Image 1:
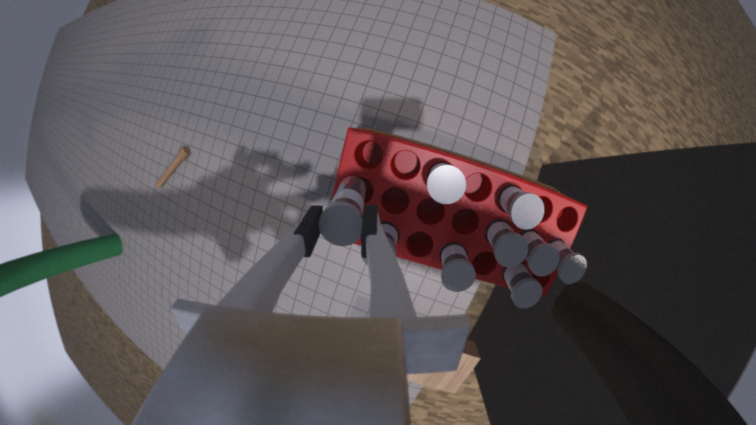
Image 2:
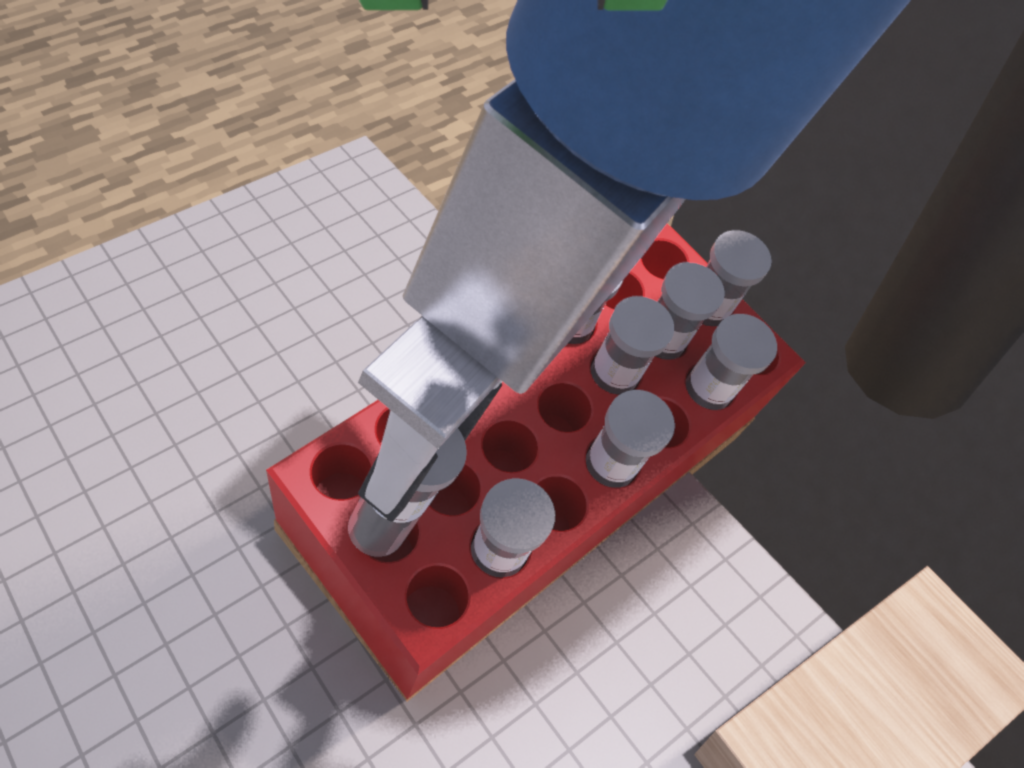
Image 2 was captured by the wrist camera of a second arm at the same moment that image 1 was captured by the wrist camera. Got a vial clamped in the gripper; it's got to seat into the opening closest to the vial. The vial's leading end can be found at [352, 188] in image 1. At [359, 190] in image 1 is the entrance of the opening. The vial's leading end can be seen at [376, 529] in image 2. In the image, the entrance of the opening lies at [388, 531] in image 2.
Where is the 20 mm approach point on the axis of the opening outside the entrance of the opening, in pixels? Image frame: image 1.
[353, 196]

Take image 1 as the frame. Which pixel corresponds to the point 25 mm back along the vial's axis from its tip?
[349, 199]

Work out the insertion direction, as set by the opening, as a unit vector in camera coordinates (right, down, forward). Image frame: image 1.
[0.16, -0.27, 0.95]

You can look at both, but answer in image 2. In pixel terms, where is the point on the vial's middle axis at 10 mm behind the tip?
[382, 519]

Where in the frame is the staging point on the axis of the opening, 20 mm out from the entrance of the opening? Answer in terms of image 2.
[391, 514]

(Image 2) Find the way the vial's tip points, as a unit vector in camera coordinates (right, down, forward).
[-0.34, 0.49, 0.80]

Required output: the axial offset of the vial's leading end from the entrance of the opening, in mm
6.5

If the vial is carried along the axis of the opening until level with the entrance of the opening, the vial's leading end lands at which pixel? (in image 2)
[375, 535]

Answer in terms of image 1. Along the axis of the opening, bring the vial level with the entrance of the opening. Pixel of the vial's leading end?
[354, 187]

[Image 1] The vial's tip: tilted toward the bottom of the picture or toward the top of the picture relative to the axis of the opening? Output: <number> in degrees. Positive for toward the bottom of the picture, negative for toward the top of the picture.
-6.4

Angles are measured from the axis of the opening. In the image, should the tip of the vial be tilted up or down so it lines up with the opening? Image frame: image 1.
down

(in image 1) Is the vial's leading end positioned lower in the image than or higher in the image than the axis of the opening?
higher

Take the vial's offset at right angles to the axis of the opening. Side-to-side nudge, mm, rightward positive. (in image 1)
4.1 mm

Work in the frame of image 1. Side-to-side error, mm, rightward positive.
-4.1 mm
